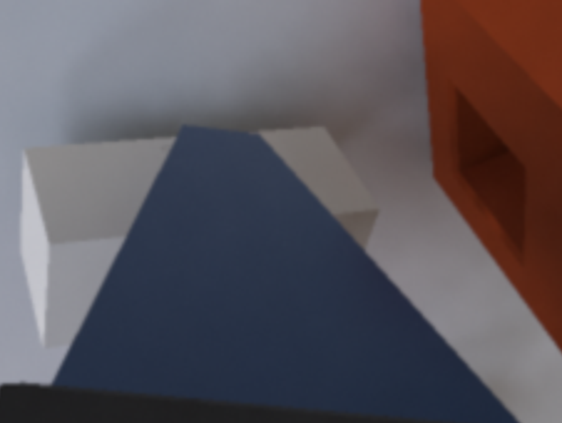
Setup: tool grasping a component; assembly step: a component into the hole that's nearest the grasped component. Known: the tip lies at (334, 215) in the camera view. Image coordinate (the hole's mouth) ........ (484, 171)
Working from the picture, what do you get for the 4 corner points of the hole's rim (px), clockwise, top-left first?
(449, 82), (522, 169), (520, 260), (454, 173)
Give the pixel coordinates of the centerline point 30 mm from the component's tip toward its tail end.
(60, 244)
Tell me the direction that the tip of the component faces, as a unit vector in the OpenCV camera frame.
[0.94, -0.08, 0.33]
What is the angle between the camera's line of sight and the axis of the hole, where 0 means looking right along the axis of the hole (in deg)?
71 degrees
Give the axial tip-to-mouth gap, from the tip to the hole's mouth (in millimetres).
16.6 mm
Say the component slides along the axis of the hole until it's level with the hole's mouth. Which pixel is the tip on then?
(474, 158)
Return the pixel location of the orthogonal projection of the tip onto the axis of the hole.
(342, 228)
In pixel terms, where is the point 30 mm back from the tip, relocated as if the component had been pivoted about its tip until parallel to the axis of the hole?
(76, 318)
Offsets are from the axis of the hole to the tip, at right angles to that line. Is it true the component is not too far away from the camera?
No
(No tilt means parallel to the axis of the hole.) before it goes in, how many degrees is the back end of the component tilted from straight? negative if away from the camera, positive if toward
+19°
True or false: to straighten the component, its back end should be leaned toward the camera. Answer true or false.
false
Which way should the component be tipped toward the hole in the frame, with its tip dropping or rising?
rising
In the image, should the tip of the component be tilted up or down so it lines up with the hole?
up
